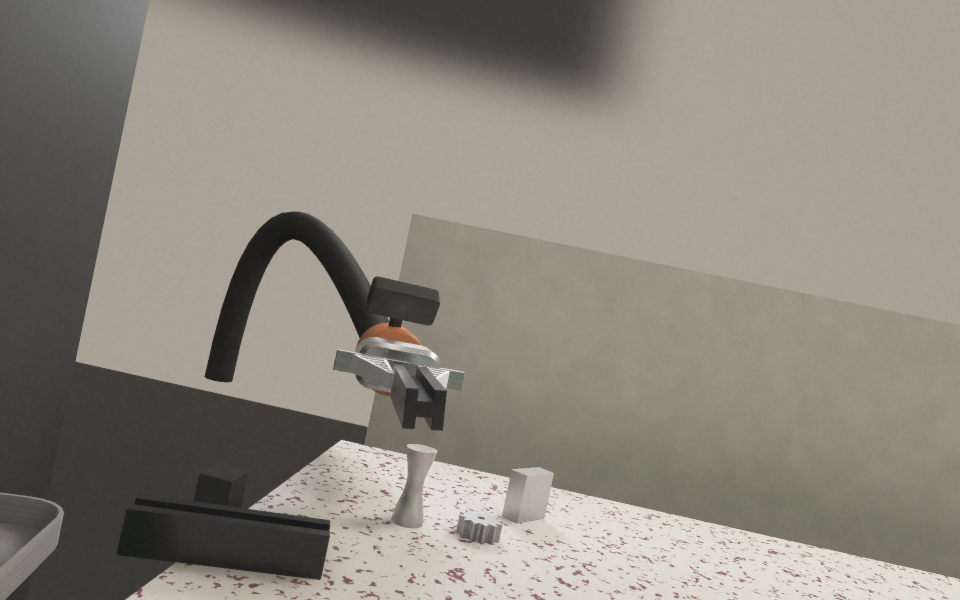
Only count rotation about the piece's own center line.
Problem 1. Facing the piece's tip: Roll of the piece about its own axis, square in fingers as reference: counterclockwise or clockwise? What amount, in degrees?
6.1° counterclockwise
